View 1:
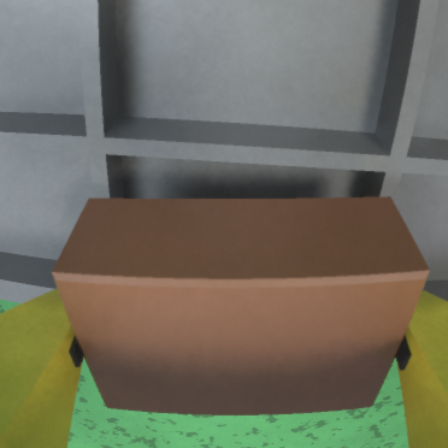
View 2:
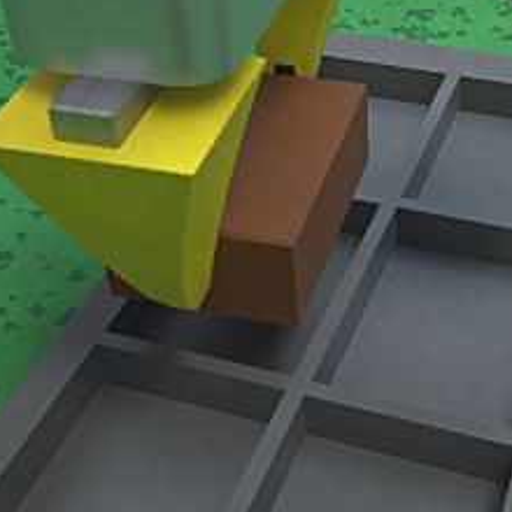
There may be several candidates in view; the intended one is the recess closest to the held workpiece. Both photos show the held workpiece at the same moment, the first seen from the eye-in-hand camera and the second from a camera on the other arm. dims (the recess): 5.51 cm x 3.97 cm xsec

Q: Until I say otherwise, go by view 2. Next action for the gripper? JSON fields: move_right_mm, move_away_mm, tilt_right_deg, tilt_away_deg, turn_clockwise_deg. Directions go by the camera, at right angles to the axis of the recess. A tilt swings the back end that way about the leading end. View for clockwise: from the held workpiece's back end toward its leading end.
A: {"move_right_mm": -0.3, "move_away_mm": 0.1, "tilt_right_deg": 1, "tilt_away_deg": 1, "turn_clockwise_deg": 4}

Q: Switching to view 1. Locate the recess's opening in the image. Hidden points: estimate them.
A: (240, 245)

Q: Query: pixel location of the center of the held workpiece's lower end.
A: (239, 276)

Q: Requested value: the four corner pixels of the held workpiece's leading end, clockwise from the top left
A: (95, 199), (384, 197), (351, 329), (126, 330)

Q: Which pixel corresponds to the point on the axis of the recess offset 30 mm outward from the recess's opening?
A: (238, 360)

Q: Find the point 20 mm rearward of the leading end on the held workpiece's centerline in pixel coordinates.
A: (240, 360)

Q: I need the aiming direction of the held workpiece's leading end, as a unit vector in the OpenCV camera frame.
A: [0.02, -0.46, 0.89]

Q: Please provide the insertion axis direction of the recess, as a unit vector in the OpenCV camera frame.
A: [0.03, -0.46, 0.89]

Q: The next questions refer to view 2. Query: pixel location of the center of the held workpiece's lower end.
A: (249, 226)

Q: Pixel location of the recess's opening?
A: (251, 263)

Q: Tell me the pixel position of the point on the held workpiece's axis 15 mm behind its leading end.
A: (242, 167)

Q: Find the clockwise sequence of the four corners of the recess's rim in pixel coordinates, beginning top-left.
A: (218, 173), (380, 203), (293, 376), (104, 331)

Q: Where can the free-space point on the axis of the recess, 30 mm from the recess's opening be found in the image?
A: (240, 145)

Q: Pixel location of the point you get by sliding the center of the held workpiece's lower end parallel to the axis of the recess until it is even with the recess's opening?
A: (252, 263)

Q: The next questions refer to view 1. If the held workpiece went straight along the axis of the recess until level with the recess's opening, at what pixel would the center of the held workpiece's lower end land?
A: (240, 244)
